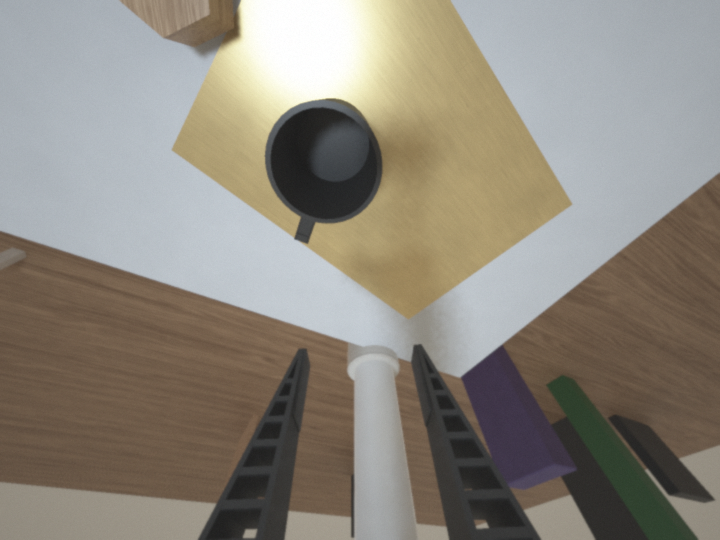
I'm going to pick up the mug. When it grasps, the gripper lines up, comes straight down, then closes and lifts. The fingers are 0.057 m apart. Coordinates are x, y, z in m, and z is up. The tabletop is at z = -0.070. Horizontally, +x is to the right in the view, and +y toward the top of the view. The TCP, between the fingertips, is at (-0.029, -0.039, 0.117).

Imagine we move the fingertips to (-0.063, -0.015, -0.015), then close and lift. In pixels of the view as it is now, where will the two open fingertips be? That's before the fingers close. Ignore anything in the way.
(287, 218) and (349, 217)

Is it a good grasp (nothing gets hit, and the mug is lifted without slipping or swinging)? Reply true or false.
true

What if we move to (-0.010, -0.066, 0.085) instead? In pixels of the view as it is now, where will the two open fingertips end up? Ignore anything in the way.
(345, 342) and (425, 339)

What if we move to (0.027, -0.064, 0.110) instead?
(402, 369) and (492, 366)
